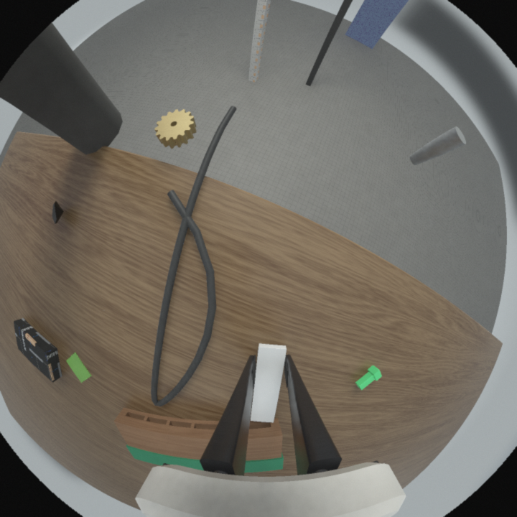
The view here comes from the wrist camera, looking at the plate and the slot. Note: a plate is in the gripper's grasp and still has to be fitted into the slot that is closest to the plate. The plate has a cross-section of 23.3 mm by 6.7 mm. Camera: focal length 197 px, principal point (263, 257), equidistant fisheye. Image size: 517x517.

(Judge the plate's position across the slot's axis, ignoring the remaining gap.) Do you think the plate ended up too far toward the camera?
No

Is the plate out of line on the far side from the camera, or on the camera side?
On the far side from the camera, 2.5 mm.

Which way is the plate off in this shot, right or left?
It's off to the right.

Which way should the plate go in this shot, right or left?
It should go left.

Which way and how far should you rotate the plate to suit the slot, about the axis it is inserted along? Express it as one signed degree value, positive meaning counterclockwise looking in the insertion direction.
+8°

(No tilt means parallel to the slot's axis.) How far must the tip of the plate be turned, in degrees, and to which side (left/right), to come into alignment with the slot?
7 degrees, right

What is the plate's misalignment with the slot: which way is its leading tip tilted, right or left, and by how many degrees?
Left, 7 degrees

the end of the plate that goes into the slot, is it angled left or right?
left
